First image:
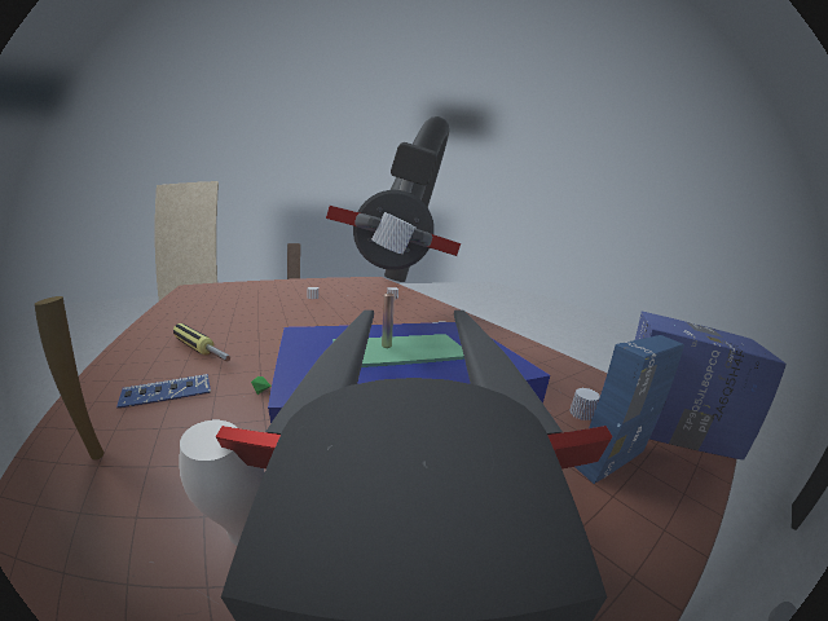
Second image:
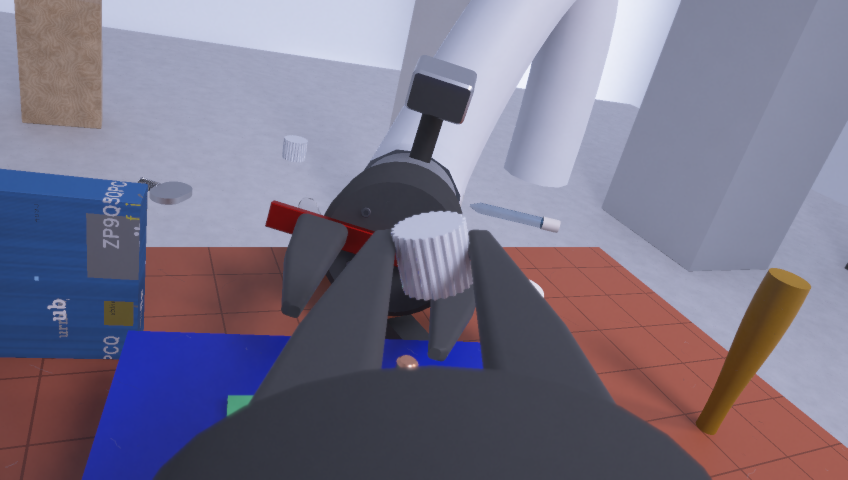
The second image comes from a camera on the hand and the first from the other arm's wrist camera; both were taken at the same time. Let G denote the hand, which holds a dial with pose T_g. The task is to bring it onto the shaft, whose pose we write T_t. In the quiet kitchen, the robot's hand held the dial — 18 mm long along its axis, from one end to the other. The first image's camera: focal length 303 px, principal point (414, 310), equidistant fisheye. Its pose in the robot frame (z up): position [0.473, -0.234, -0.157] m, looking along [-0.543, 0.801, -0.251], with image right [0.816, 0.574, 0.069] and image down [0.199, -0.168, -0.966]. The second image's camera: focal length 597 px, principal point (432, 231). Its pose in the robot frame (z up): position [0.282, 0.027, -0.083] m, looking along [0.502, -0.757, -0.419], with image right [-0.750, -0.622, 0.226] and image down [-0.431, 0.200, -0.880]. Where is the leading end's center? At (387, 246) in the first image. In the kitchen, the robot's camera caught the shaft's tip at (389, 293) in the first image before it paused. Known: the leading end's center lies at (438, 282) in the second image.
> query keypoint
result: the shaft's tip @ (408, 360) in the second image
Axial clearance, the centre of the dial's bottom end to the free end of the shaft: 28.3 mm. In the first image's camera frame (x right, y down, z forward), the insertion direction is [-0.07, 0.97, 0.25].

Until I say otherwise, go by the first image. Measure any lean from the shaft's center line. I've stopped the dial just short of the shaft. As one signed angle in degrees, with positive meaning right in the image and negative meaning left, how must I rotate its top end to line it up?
-23°

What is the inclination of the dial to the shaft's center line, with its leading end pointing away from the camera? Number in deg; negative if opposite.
4

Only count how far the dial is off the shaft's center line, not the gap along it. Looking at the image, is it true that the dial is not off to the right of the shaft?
Yes

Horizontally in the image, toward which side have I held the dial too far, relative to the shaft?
The left.
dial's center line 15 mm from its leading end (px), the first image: (398, 223)
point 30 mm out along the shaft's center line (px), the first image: (392, 243)
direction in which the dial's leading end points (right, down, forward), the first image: [-0.45, 0.85, 0.26]
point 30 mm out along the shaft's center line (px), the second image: (430, 274)
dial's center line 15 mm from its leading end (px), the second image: (429, 233)
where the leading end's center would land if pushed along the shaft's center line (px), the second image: (416, 362)
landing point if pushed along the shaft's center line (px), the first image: (384, 293)
